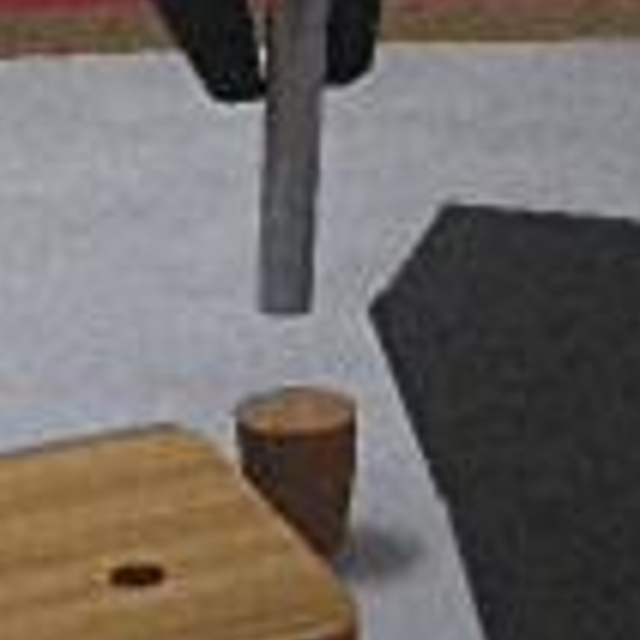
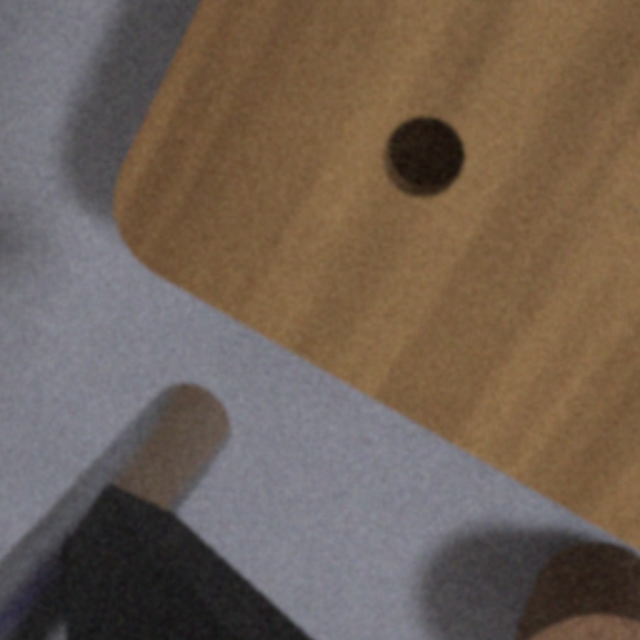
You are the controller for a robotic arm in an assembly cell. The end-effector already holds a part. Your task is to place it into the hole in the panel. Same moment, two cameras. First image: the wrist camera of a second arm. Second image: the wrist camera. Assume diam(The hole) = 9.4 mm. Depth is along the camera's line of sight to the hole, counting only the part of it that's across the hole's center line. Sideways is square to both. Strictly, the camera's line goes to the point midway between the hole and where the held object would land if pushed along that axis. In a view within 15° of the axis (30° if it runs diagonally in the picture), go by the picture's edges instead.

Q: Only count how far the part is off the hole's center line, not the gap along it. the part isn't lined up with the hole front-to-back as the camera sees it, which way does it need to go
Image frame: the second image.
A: forward, toward the camera

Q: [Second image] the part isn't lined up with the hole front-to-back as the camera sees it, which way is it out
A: back, away from the camera

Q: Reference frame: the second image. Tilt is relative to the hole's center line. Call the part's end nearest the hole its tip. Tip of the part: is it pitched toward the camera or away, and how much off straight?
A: Toward, 4°

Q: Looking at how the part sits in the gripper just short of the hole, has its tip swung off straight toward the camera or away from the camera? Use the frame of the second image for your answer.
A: Its tip has swung 4° toward the camera.

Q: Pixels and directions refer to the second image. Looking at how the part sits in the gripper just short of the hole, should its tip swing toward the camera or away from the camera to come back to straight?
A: Its tip should swing 4° away from the camera.

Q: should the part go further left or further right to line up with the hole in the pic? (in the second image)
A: further right

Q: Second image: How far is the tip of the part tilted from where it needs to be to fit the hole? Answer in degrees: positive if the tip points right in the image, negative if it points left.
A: +3°

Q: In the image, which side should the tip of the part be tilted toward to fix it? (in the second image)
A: Left
